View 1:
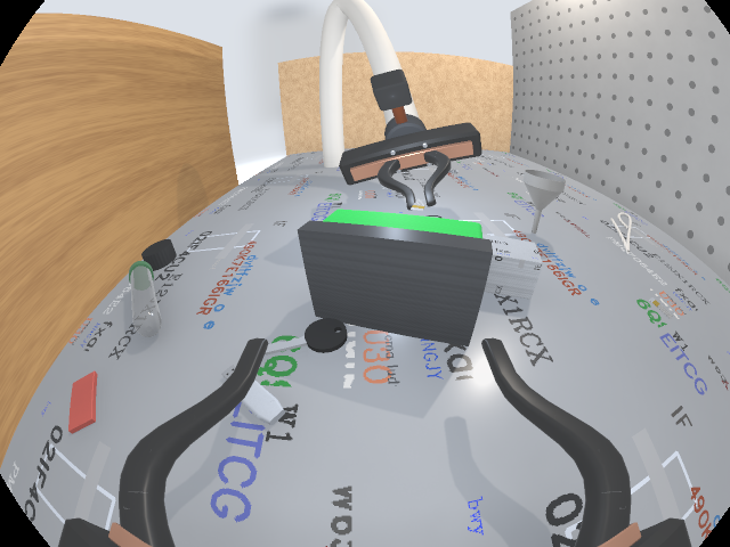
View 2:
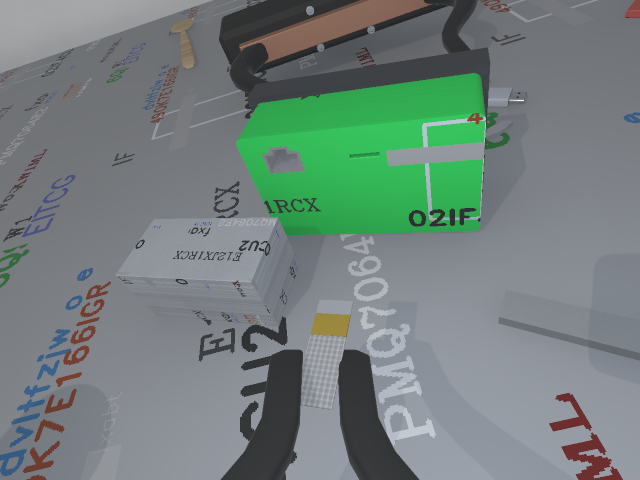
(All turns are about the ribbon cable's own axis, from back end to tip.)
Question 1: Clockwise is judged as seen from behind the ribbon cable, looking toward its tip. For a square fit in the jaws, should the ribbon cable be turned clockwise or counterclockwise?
Clockwise
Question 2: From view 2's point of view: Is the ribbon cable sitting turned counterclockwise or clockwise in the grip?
Counterclockwise
